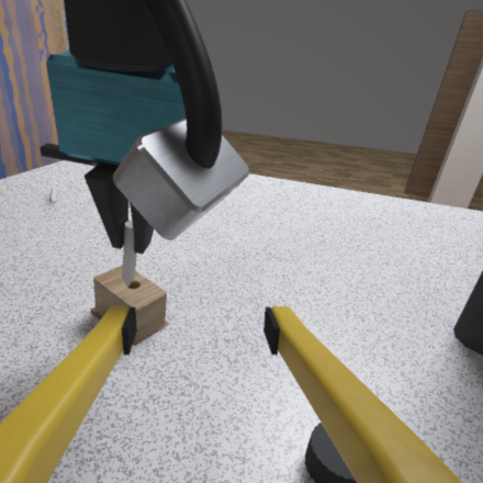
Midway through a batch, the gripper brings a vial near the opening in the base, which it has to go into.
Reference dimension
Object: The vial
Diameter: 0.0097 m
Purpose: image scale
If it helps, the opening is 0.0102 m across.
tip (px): x=127, y=285
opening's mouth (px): x=133, y=284
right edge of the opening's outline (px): x=139, y=284
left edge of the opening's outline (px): x=127, y=284
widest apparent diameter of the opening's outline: 13 px
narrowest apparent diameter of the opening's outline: 7 px
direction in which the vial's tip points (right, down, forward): [-0.17, 0.76, 0.63]
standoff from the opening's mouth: 8.1 mm
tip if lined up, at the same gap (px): x=133, y=276
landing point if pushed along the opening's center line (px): x=127, y=293

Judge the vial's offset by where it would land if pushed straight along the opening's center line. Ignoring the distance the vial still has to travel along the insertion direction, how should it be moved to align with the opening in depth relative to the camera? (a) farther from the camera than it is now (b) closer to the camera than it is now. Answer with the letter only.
a

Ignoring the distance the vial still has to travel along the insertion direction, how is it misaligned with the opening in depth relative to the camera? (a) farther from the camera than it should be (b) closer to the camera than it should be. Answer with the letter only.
b

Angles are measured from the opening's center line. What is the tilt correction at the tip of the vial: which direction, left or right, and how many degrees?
Right, 3°

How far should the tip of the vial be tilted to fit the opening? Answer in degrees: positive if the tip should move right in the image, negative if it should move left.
+3°

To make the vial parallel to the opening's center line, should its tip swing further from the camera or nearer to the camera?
nearer

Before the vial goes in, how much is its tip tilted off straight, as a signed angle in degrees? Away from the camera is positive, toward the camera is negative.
+5°

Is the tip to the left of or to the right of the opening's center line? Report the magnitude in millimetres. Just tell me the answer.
left, 4.4 mm

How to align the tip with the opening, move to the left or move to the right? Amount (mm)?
right, 4.4 mm
